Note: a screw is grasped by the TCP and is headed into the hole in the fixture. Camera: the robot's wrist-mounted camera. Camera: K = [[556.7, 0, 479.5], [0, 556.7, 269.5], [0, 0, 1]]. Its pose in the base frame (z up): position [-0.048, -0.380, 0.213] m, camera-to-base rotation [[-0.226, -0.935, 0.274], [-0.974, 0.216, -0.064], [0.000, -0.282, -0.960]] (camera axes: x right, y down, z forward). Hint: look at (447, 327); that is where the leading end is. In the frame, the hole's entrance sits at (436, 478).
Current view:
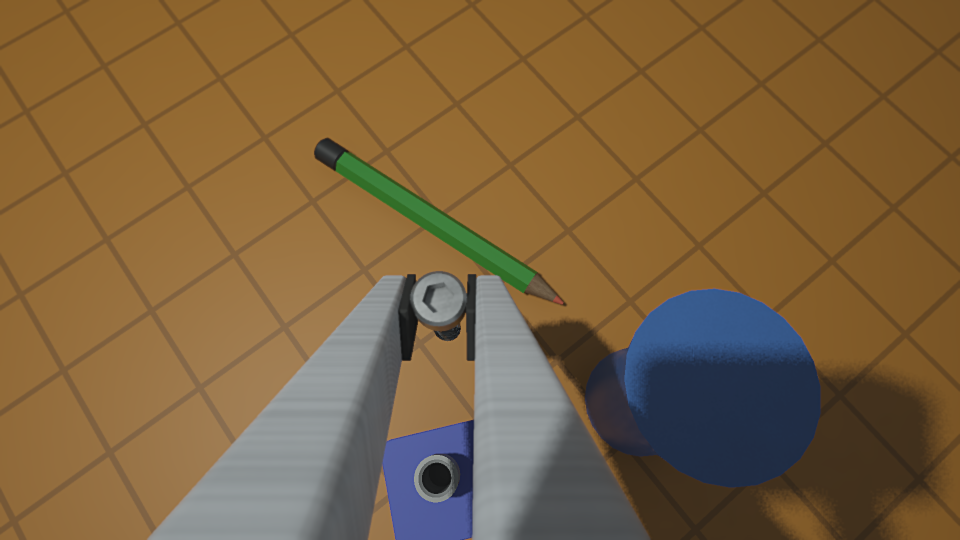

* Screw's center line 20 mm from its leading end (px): (443, 315)
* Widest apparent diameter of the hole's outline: 32 px
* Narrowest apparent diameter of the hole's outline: 29 px
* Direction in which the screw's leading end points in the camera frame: [-0.01, 0.26, 0.96]
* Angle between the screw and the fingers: 41.9 deg
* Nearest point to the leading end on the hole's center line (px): (434, 480)
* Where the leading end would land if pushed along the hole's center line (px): (448, 332)
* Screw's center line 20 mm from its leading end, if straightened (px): (443, 313)

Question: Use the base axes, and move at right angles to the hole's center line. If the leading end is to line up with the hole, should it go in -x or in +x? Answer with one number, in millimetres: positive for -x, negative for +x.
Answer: 39.6

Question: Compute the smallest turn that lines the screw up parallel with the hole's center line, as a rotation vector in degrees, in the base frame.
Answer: [0, 1, 0]

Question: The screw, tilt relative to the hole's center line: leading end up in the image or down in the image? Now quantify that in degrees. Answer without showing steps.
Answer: 1.1 deg up

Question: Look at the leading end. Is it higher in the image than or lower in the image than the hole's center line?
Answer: Higher

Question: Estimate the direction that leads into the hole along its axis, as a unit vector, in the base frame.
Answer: [0.00, 0.00, -1.00]

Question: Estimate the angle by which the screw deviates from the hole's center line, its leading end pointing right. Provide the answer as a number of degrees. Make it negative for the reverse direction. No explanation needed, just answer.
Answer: -0.4

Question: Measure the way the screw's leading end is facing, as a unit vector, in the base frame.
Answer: [0.02, 0.00, -1.00]
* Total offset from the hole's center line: 41.4 mm
